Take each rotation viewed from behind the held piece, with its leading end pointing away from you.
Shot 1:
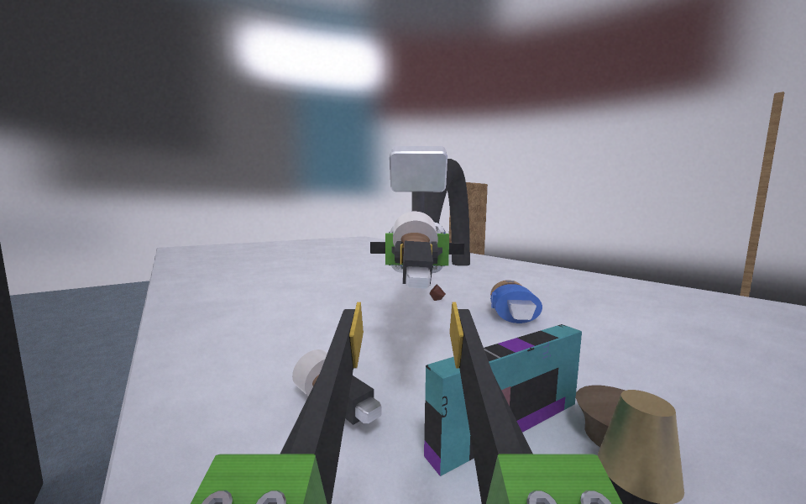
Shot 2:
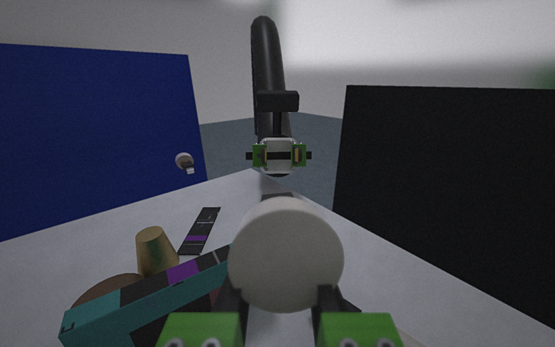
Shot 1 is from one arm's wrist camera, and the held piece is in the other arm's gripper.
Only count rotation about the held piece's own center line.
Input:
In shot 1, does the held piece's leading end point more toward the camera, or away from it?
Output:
toward
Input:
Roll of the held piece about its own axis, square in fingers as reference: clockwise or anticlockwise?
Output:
anticlockwise
